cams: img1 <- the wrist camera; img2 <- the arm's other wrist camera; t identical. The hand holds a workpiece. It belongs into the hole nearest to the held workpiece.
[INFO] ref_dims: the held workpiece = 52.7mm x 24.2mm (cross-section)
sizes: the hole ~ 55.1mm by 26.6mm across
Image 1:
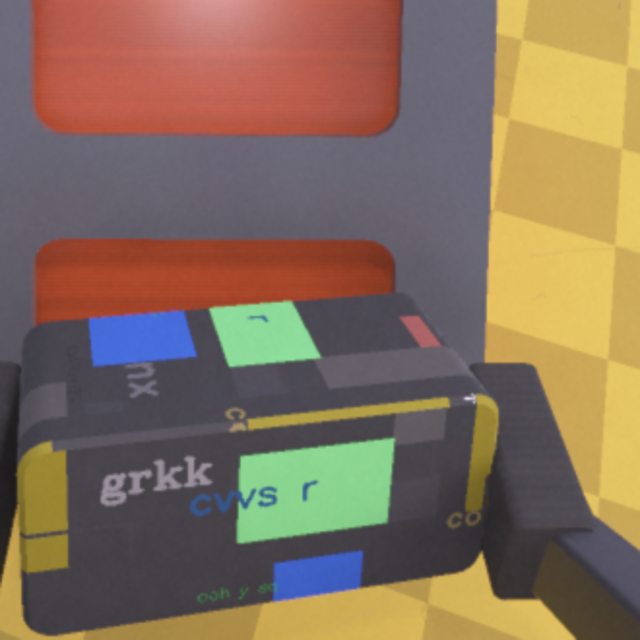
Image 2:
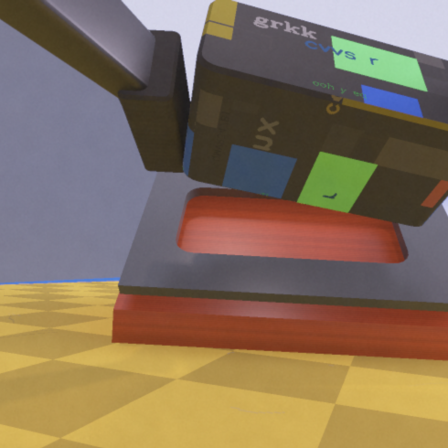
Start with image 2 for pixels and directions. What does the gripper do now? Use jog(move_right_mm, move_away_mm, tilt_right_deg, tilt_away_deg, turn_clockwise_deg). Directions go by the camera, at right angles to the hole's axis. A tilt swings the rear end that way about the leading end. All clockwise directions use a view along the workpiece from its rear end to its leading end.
jog(-1.9, 1.4, -12, 8, 0)
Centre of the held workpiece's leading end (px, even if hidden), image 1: (226, 384)
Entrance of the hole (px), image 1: (214, 324)
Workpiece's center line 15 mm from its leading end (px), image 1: (251, 461)
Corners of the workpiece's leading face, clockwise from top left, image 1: (27, 325), (413, 293), (400, 436), (32, 480)
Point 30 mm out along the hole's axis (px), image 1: (213, 423)
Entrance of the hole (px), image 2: (290, 222)
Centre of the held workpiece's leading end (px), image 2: (307, 167)
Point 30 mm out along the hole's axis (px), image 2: (308, 103)
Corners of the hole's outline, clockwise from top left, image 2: (188, 186), (389, 197), (412, 264), (172, 251)
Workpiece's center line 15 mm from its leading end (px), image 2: (333, 108)
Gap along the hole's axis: 17 mm
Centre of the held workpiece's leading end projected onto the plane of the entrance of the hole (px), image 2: (297, 226)
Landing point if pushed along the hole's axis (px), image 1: (225, 335)
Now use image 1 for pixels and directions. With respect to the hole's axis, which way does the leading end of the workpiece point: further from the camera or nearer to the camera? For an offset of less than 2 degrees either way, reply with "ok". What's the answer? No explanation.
Nearer
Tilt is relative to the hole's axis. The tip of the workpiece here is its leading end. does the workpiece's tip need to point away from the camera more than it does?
yes
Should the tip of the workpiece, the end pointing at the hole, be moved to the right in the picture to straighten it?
Yes
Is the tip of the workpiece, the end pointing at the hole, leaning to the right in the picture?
No
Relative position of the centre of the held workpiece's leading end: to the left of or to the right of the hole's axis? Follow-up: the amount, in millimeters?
2 mm right
